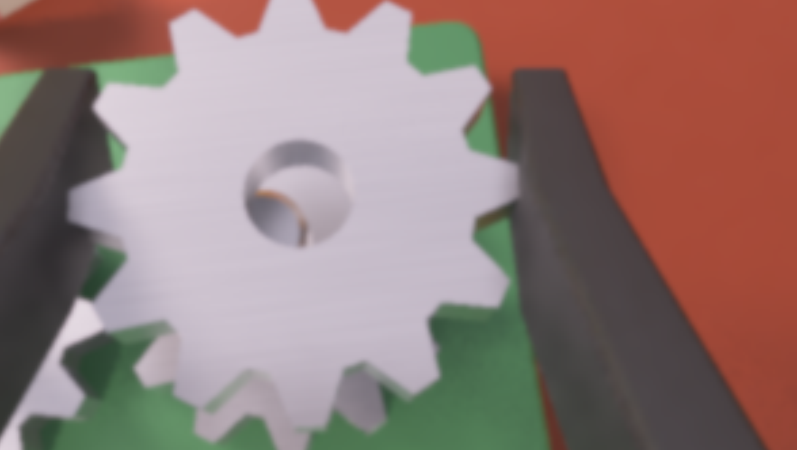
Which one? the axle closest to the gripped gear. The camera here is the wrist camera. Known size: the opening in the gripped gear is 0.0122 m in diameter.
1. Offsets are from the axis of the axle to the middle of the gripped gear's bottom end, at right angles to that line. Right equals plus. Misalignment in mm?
5.1 mm
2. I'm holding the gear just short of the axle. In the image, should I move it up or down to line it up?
down
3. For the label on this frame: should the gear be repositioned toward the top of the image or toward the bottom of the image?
Bottom
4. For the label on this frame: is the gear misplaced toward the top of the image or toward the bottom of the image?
Top
